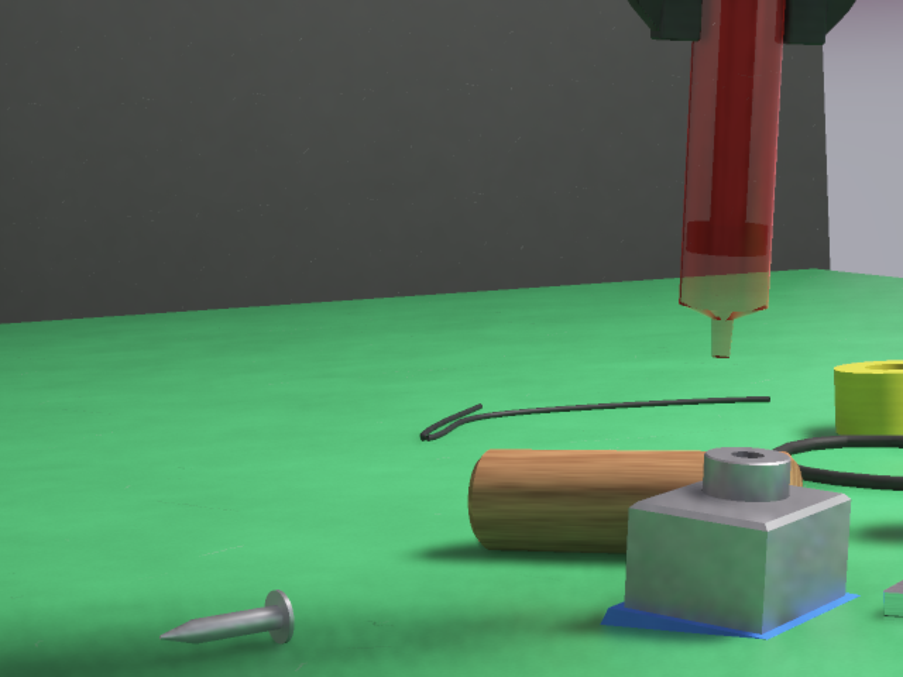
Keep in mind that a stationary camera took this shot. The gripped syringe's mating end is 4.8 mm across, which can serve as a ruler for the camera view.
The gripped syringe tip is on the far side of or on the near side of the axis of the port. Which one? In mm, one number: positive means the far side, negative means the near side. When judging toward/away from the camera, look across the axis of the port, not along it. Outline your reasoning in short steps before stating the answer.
Tip at (720, 357), port at (747, 454)
Gap along the axis ≈ 20.3 mm
Pushed straight in, it lands at (715, 448)
Its miss has a component of 4.7 px to the far side
Scale that way ≈ 0.86 px/mm
Offset = 4.7 / 0.86 = 5.5 mm
=> 5.5
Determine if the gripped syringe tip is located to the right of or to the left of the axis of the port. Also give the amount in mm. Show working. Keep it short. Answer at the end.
Tip at (720, 357), port at (747, 454)
Gap along the axis ≈ 20.3 mm
Pushed straight in, it lands at (715, 448)
Its miss has a component of 32.1 px left
Scale that way ≈ 4.62 px/mm
Offset = 32.1 / 4.62 = 6.9 mm
=> 6.9 mm left
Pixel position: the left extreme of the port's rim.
(730, 453)
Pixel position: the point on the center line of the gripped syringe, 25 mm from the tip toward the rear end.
(726, 243)
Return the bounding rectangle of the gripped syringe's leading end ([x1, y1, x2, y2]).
[711, 355, 729, 358]
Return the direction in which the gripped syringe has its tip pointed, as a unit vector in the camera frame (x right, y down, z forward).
[-0.04, 0.99, 0.14]
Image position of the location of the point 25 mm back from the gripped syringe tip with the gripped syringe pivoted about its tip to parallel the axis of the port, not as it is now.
(726, 243)
